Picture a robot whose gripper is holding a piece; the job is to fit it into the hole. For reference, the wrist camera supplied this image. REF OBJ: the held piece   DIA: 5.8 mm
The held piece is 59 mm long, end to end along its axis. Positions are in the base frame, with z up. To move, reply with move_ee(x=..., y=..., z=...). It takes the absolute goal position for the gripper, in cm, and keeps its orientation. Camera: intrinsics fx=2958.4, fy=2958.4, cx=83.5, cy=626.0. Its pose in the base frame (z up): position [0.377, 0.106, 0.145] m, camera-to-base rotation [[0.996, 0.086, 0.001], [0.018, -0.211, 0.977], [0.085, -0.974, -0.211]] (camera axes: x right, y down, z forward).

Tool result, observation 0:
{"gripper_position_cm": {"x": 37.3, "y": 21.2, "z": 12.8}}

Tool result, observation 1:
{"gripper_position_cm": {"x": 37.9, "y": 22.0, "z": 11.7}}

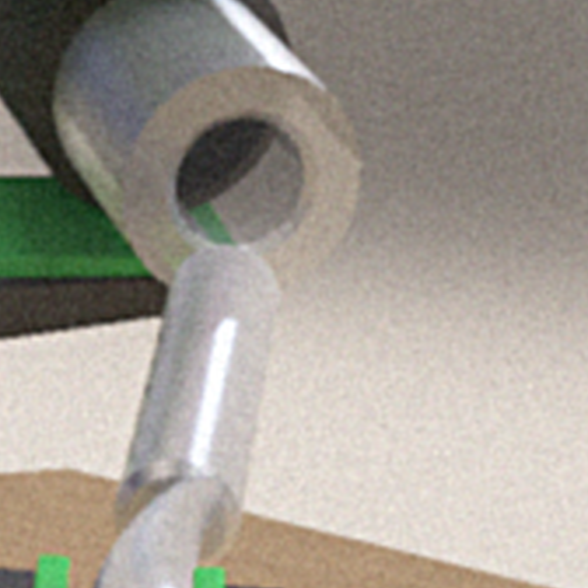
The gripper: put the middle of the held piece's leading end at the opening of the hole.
move_ee(x=38.0, y=22.8, z=12.2)
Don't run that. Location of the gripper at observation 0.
{"x": 37.3, "y": 21.2, "z": 12.8}
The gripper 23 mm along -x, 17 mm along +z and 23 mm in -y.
move_ee(x=35.6, y=19.7, z=13.4)
